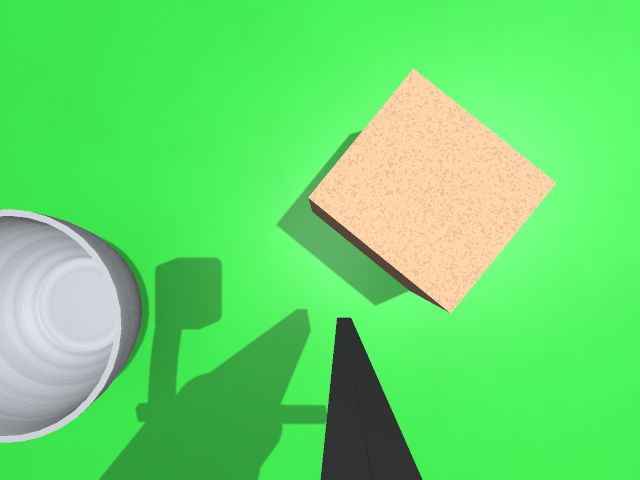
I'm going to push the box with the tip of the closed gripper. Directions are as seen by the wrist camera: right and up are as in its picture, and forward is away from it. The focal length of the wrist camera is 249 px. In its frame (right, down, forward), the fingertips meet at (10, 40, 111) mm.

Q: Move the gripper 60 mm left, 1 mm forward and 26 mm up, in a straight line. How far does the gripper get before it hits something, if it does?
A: All the way

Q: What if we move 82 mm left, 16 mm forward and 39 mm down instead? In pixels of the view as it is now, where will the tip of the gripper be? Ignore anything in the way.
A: (179, 394)

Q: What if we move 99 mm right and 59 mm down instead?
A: (564, 462)
